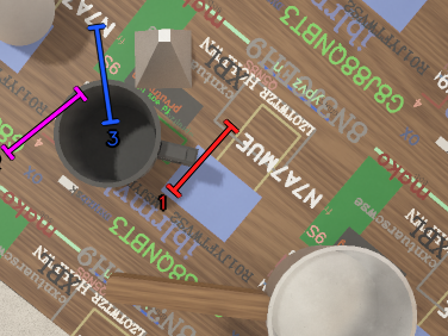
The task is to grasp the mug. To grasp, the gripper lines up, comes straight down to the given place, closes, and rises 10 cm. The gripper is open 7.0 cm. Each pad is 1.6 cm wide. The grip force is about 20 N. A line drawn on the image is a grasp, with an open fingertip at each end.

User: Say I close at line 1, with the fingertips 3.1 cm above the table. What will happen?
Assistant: It slips out as the fingers close.
